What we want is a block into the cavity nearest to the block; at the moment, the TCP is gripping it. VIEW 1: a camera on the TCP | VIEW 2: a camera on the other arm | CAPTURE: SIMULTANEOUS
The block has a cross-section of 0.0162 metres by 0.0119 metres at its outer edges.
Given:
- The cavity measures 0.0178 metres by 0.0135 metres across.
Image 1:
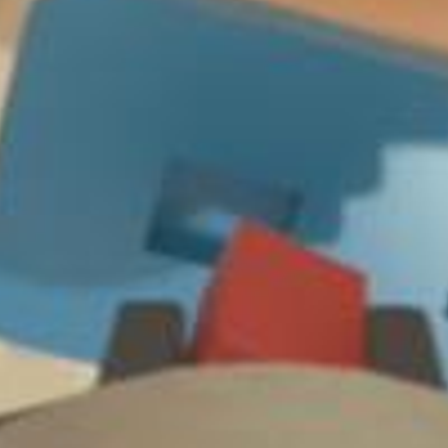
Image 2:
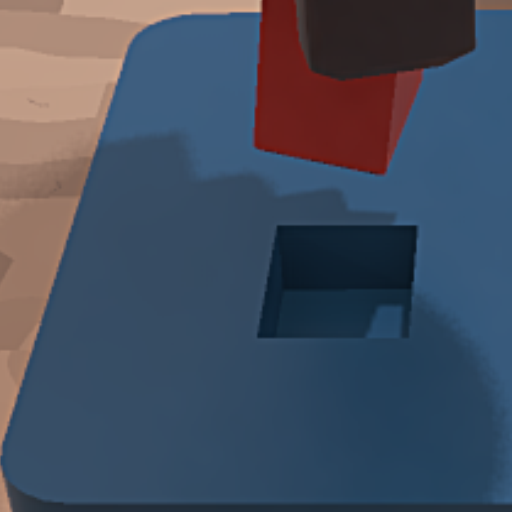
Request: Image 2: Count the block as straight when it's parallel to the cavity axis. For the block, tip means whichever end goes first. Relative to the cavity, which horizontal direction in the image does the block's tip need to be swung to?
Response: Right
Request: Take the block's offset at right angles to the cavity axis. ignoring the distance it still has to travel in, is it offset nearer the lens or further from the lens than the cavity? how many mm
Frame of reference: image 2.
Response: further from the lens, 8 mm
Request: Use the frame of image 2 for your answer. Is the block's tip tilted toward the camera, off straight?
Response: No.
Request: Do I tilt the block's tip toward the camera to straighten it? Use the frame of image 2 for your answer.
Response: Yes.
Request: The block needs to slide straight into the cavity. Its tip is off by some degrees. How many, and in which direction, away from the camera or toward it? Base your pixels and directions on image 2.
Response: 3 degrees, away from the camera.
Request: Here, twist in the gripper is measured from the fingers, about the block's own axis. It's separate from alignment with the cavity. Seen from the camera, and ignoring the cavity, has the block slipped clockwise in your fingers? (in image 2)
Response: Yes
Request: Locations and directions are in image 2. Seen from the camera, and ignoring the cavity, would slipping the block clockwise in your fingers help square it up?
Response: No
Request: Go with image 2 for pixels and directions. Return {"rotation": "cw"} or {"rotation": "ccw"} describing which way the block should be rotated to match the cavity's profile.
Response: {"rotation": "ccw"}
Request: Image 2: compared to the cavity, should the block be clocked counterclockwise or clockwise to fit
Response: counterclockwise
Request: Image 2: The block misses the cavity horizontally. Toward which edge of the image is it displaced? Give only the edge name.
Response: right
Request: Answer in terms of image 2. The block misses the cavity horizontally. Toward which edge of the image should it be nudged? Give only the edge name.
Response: left
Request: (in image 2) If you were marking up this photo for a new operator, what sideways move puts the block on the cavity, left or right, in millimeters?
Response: Left, 1 mm
